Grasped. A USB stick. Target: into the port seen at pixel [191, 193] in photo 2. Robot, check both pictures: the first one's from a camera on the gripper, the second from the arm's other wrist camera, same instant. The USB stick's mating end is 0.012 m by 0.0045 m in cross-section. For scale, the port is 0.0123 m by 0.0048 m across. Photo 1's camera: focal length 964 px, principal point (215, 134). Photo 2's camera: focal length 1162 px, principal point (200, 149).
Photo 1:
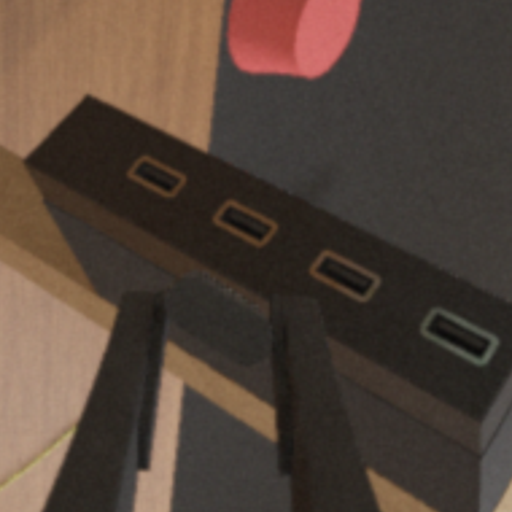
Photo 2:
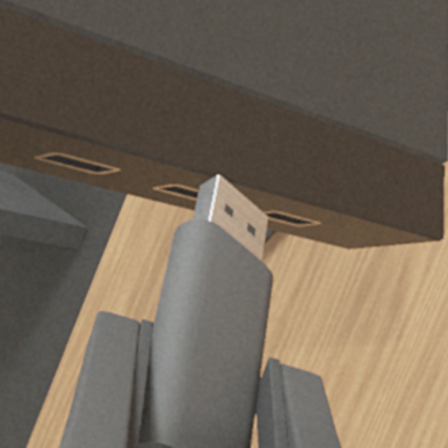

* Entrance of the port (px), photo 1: (245, 223)
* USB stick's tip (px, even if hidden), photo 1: (219, 302)
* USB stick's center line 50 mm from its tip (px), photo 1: (218, 320)
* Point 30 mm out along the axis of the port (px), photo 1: (219, 141)
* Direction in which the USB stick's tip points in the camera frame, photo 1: [0.01, 0.12, 0.99]
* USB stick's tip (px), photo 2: (234, 201)
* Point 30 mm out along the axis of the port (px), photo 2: (180, 359)
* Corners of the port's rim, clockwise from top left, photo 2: (157, 188), (175, 185), (224, 198), (205, 200)
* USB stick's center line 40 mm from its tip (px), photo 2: (198, 403)
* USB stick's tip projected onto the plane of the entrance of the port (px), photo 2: (236, 168)
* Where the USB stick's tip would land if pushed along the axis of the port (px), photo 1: (224, 315)
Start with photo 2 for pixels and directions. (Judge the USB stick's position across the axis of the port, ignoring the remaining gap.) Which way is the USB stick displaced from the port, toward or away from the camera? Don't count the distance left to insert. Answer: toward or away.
toward
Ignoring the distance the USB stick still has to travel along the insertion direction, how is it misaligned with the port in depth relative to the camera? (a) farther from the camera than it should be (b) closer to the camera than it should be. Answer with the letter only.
b
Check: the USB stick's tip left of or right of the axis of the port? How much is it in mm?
Right, 7.5 mm
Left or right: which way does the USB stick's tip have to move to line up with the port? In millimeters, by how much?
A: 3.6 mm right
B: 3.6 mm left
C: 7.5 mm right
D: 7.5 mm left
D
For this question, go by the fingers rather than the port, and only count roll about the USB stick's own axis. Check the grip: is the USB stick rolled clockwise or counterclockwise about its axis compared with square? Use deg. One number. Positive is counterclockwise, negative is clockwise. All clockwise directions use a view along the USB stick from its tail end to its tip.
-30
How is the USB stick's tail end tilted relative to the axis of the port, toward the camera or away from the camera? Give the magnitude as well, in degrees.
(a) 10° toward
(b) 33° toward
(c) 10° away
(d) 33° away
b
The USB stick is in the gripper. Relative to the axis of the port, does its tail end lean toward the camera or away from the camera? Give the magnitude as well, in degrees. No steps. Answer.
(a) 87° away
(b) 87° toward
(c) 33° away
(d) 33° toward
d
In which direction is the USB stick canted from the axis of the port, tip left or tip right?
Right
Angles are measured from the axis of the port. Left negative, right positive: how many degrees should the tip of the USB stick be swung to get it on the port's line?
-6°
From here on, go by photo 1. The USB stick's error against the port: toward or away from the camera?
Toward
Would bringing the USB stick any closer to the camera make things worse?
Yes
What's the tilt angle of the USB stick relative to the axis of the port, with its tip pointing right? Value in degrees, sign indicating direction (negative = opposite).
0
